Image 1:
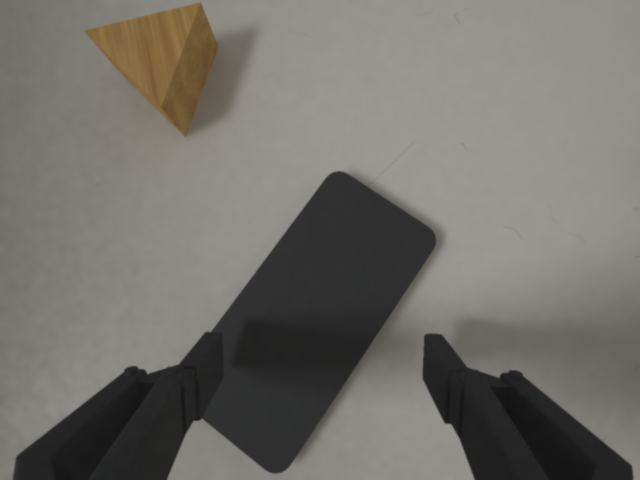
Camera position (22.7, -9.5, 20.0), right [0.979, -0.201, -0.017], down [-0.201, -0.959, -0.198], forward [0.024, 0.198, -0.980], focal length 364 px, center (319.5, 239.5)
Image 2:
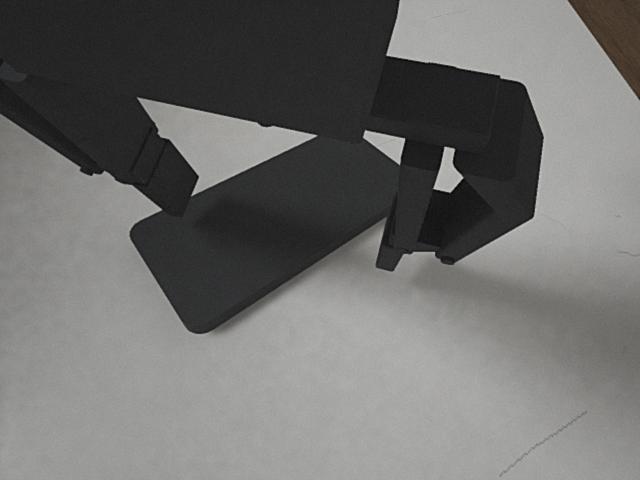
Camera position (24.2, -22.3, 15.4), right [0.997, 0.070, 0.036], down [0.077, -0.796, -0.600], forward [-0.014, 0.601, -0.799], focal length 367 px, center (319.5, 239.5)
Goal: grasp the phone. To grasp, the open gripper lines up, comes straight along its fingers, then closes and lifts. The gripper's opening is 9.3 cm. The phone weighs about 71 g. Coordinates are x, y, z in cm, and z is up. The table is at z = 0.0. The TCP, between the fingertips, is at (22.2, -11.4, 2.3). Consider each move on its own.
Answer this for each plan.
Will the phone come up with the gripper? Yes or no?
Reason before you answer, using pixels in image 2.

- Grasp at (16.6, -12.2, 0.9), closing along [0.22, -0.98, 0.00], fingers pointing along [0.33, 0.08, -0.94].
Open fingertips: (175, 175) and (156, 331)
Their height above the table: 0.9 cm
Way in: clear.
The fingers overlap it by 0.4 cm from their tips.
They meet a corner or a slope.
That's too steep for friction to hold.
Answer: No

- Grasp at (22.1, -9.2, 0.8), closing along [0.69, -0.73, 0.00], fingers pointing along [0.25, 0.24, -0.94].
Open fingertips: (240, 159) and (345, 263)
Their height above the table: 0.8 cm
Way in: clear.
The fingers overlap it by 0.5 cm from their tips.
Width at the pads: 6.9 cm
Once gripped, the pads press on it head-on.
Weight: about 71 g
Center of mass: (284, 209)
The pads can hold that.
Answer: Yes

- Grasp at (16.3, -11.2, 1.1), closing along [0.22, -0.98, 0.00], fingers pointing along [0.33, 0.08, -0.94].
Open fingertips: (173, 159) and (154, 306)
Their height above the table: 1.1 cm
Way in: clear.
The fingers overlap it by 0.1 cm from their tips.
They meet a corner or a slope.
That's too steep for friction to hold.
Answer: No

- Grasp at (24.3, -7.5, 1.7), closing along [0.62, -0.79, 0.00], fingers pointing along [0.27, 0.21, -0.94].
Open fingertips: (287, 128) and (387, 231)
Their height above the table: 1.7 cm
Way in: clear.
Between the pads: nothing. They close 0.5 cm short of it.
Answer: No

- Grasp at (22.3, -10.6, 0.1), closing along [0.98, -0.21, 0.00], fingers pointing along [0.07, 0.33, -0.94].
Open fingertips: (208, 214) and (376, 256)
Their height above the table: 0.1 cm
Way in: a finger hits the phone at (179, 221).
Answer: No

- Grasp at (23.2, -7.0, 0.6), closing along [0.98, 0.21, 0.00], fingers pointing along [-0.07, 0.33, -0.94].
Open fingertips: (229, 187) and (390, 175)
Their height above the table: 0.6 cm
Way in: a finger hits the phone at (214, 201).
Answer: No
